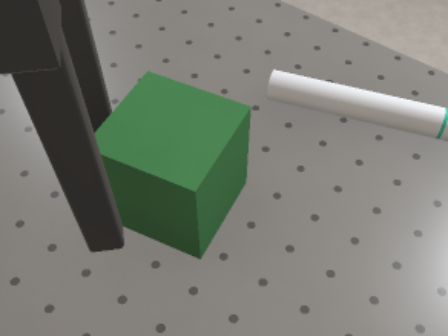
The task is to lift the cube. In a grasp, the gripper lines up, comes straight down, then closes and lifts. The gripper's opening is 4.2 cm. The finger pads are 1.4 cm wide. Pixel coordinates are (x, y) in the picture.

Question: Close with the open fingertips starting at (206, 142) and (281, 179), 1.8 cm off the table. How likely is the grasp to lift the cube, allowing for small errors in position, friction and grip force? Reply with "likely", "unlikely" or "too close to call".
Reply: unlikely
